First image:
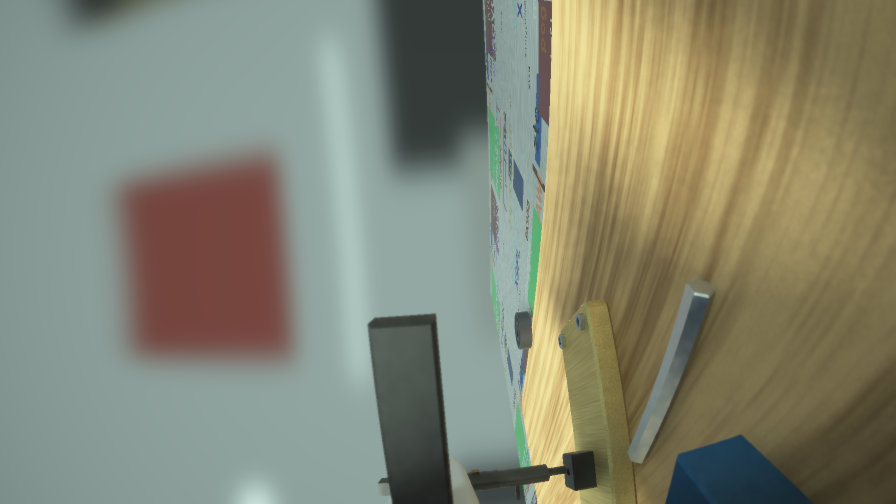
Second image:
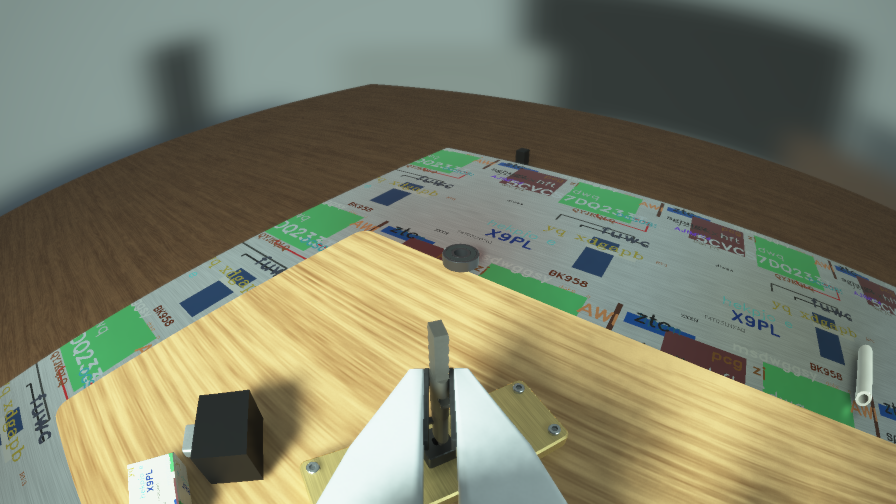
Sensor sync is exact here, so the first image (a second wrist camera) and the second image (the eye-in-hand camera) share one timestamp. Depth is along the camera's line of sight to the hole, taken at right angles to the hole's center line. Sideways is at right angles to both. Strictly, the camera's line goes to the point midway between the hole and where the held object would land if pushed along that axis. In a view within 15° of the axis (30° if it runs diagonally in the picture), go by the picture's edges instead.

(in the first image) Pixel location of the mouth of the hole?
(568, 471)
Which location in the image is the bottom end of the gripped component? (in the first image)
(565, 469)
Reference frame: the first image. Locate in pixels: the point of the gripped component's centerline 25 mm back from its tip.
(487, 480)
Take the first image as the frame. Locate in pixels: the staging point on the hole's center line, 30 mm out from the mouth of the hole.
(475, 483)
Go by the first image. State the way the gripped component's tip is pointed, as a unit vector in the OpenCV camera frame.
[1.00, -0.09, 0.00]
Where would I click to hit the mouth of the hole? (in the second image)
(435, 441)
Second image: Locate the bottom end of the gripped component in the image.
(440, 441)
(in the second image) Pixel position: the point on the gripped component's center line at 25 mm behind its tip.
(439, 402)
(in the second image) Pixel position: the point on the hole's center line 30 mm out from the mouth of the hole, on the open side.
(434, 392)
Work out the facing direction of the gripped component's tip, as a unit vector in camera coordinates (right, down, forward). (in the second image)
[0.00, 0.85, 0.53]
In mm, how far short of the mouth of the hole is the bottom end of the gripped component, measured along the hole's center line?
1 mm
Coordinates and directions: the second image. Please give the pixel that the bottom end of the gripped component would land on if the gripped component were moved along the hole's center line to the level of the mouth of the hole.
(440, 443)
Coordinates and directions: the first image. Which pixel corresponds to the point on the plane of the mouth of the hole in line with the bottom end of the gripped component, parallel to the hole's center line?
(569, 468)
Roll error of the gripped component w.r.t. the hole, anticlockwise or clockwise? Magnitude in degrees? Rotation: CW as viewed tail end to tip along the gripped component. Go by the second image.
Hard to tell from this view: probably between 18.0° clockwise and 13.0° anticlockwise. A closer look or another angle would help.
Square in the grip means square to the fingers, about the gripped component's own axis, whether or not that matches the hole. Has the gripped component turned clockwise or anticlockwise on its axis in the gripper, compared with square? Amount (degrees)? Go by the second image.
Unclear from this view: somewhere between 4.0° anticlockwise and 35.0° anticlockwise. A closer look or another angle would help.
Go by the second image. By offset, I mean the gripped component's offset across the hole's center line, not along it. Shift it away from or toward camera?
Away
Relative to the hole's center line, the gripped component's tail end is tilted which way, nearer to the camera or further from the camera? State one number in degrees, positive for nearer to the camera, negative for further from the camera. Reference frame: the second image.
0.3
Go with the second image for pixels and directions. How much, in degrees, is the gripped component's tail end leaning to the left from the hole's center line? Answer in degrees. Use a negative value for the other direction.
0.5
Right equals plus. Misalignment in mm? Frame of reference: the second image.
2 mm
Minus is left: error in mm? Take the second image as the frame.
2 mm
